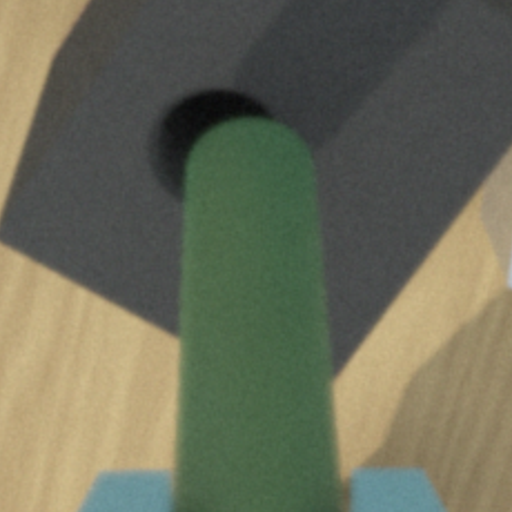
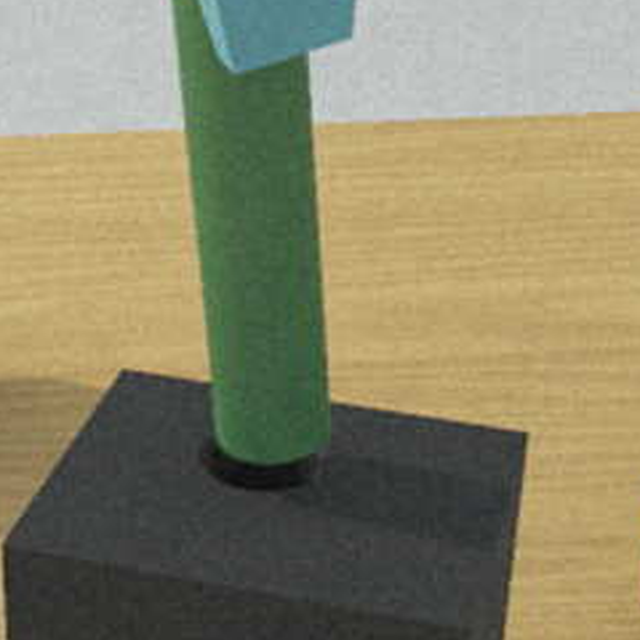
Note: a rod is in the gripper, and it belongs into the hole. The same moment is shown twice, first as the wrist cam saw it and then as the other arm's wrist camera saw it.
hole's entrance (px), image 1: (218, 149)
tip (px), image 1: (250, 173)
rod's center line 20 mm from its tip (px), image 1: (253, 306)
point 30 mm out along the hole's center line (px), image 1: (207, 315)
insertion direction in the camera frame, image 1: [0.00, -0.32, 0.95]
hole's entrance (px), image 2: (263, 456)
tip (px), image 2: (274, 430)
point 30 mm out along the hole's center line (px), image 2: (271, 200)
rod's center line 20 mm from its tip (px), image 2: (260, 264)
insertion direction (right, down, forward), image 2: [-0.02, 0.84, 0.55]
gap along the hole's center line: 5 mm
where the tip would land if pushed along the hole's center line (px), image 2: (272, 471)
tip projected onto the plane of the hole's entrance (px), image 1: (250, 148)
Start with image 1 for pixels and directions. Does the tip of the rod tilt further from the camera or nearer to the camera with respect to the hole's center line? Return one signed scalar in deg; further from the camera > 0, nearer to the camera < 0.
-6
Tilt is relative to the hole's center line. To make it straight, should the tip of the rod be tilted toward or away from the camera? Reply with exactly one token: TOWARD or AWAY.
AWAY
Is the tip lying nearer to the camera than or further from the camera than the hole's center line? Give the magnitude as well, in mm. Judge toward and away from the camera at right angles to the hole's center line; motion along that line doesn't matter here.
0 mm
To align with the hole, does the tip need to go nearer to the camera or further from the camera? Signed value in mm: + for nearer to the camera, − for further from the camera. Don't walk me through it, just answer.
0
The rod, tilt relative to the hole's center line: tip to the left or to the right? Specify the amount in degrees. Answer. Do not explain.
2° left
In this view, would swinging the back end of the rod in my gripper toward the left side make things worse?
No
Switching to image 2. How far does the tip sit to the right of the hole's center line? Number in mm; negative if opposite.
+1
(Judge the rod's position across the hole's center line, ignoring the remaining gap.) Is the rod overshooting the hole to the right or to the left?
right
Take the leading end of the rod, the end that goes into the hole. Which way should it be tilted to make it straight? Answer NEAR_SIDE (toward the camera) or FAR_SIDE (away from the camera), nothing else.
NEAR_SIDE
